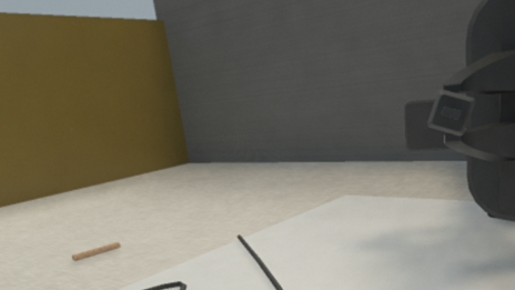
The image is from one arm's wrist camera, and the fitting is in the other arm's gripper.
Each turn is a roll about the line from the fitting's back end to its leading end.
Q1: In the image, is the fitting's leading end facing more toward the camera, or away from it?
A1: toward
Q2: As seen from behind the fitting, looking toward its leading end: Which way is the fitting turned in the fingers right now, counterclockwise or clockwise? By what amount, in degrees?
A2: 21 degrees counterclockwise
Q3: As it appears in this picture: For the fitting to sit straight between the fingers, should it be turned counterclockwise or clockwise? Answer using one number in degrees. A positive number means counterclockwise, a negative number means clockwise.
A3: 21
